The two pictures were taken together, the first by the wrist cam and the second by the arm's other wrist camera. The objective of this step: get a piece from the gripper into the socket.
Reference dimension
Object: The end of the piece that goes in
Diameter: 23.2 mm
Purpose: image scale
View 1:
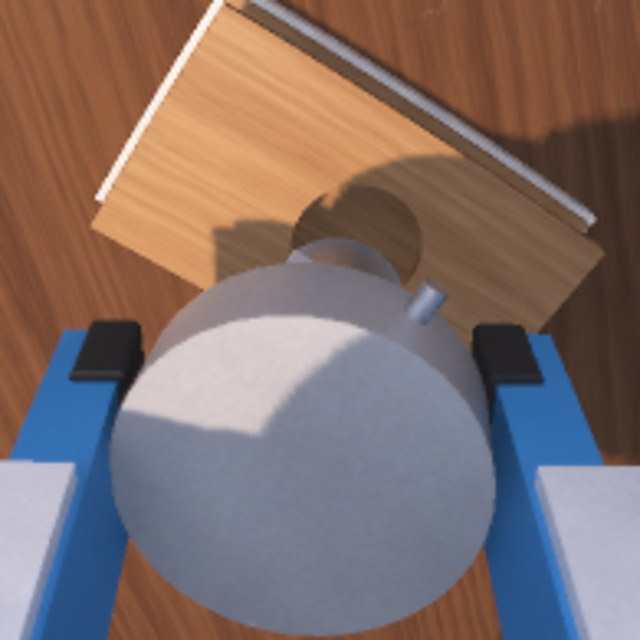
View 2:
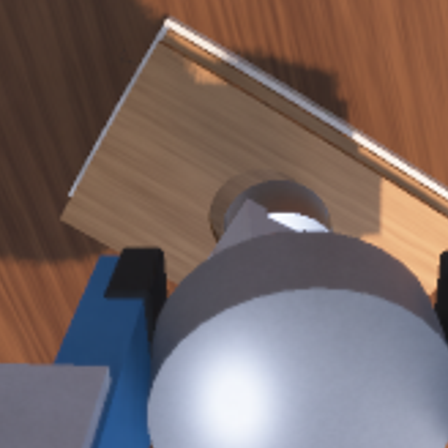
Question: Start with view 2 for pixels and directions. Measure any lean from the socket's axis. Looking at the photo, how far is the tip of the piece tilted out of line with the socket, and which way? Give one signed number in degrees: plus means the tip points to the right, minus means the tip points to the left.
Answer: -6.5°
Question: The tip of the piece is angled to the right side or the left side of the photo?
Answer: It is angled to the left side.
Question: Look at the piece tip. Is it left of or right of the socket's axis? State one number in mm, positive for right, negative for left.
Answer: 3.2
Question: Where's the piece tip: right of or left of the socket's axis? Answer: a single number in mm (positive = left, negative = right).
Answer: -3.2
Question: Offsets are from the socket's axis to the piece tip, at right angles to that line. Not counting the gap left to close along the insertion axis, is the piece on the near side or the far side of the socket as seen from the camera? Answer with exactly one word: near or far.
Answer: near
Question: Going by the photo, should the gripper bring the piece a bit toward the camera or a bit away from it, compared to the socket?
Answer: A bit away from the camera, 4.4 mm.
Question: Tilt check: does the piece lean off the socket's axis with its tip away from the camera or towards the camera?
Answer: towards
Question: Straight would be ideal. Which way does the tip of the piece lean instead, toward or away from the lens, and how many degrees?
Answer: Toward the lens, 3.4°
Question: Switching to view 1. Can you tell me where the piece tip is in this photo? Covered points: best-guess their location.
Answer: [338, 295]
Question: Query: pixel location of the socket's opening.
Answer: [356, 246]
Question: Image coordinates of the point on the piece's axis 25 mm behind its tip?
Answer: [325, 360]
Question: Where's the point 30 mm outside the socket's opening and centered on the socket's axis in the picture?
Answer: [364, 325]
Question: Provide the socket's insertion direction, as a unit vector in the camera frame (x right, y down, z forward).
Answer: [-0.02, -0.53, 0.85]
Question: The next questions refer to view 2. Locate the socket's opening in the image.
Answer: [262, 219]
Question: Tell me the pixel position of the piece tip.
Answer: [276, 225]
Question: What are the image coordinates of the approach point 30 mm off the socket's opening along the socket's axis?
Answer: [255, 283]
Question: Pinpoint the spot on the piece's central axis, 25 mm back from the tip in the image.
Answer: [286, 290]
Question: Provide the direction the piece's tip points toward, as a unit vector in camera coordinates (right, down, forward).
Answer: [-0.13, -0.55, 0.83]
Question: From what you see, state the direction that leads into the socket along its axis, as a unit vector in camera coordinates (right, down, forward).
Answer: [-0.02, -0.49, 0.87]
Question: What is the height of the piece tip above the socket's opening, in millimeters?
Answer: 12.1
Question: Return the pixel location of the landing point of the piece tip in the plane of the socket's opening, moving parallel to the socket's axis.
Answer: [278, 203]
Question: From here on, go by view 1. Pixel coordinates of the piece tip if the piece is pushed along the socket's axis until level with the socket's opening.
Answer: [337, 266]
